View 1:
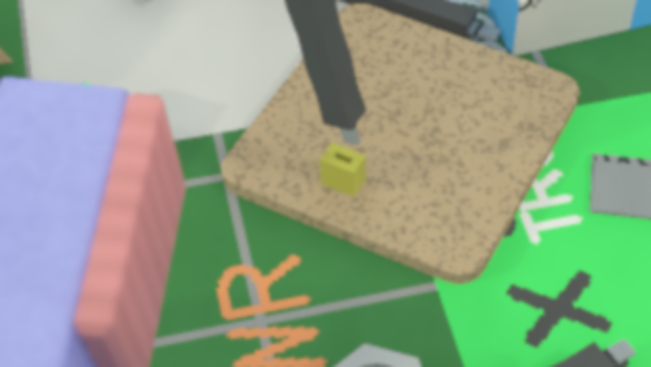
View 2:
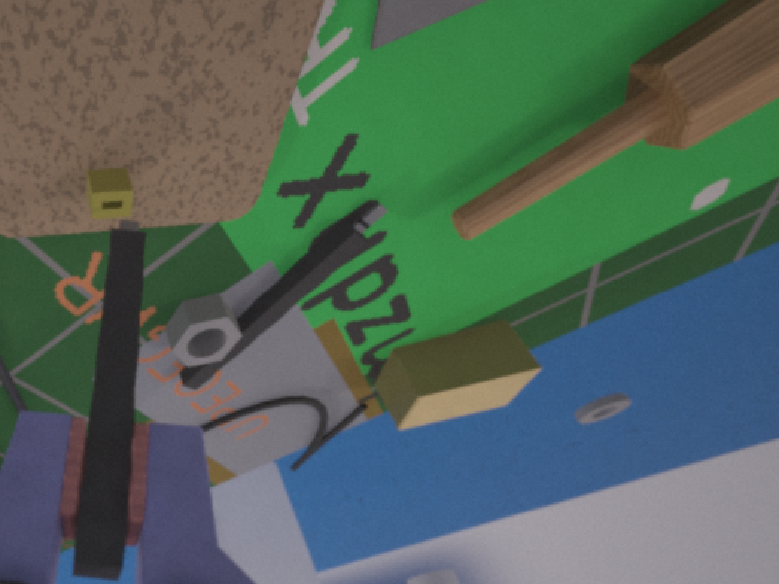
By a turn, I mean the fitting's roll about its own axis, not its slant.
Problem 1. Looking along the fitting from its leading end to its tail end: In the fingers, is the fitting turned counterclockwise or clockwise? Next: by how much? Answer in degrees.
2.5 degrees counterclockwise

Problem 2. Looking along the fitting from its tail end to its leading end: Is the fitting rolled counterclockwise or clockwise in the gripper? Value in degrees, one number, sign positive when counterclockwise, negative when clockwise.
-2.5

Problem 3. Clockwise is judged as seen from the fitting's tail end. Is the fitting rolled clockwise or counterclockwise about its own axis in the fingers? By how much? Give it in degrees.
2.5 degrees clockwise
